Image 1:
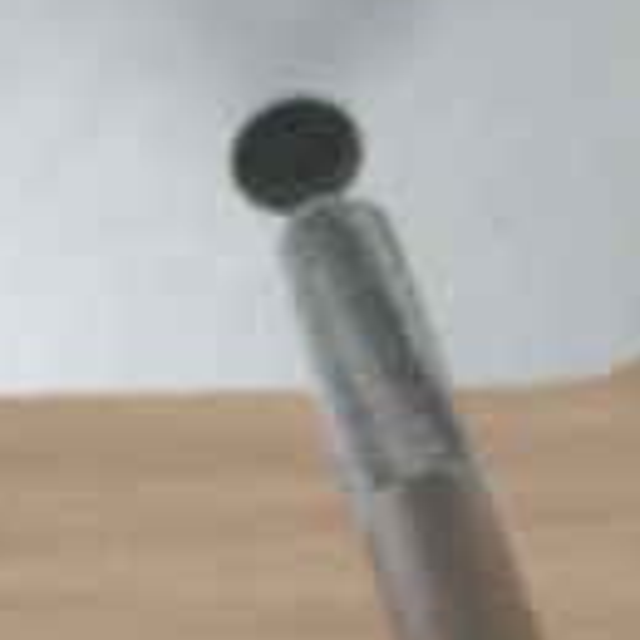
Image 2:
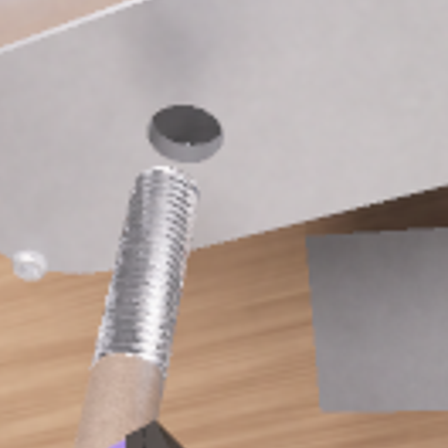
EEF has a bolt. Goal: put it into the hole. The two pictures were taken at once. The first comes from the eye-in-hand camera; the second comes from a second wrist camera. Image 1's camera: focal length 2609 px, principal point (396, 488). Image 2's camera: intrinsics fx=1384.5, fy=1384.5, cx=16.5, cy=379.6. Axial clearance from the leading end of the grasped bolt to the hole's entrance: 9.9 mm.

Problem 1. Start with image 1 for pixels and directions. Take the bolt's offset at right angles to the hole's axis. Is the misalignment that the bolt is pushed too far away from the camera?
Yes
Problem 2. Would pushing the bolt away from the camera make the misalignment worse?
Yes
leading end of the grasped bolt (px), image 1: (335, 244)
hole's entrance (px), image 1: (296, 156)
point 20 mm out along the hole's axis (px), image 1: (355, 328)
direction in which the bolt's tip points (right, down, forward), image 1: [-0.20, -0.62, 0.75]
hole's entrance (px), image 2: (185, 134)
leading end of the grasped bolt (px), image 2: (165, 190)
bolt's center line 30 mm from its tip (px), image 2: (124, 391)
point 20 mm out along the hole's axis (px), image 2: (161, 255)
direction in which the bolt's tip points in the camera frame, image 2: [0.21, -0.77, 0.60]
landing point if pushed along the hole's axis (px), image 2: (177, 133)
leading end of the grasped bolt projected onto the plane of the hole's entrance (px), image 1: (307, 163)
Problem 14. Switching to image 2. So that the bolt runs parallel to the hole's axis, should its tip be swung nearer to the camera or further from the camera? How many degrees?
nearer, 1 deg
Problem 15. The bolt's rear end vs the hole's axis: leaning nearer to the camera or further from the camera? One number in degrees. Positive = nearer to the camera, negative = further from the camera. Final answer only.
1
